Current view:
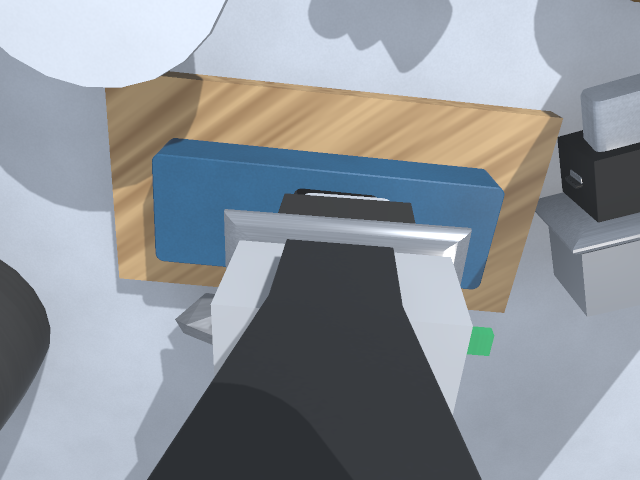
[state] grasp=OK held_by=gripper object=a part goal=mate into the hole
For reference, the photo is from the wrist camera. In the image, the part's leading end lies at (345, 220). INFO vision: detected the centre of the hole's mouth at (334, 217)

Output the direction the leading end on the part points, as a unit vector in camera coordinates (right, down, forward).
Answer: [0.07, -0.45, 0.89]
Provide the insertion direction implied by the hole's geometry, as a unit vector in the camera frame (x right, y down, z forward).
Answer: [0.01, -0.44, 0.90]
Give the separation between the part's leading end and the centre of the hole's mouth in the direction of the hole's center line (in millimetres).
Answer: 7.3 mm
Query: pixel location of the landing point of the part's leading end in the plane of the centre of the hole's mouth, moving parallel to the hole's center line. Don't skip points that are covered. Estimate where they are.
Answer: (344, 211)
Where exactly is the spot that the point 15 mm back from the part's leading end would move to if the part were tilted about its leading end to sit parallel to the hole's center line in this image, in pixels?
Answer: (347, 240)
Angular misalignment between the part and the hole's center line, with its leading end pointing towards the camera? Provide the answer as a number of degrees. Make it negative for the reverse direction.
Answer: +1
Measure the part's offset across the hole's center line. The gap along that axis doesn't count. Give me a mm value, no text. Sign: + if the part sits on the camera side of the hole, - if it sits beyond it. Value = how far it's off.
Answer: 1.9
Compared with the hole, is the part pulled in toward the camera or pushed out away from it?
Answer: Pulled in
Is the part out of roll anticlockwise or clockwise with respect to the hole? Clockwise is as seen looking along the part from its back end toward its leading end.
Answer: anticlockwise
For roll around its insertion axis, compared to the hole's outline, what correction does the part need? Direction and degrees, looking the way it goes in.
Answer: Clockwise 3°
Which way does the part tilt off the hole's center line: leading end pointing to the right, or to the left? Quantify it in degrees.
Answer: right, 4°
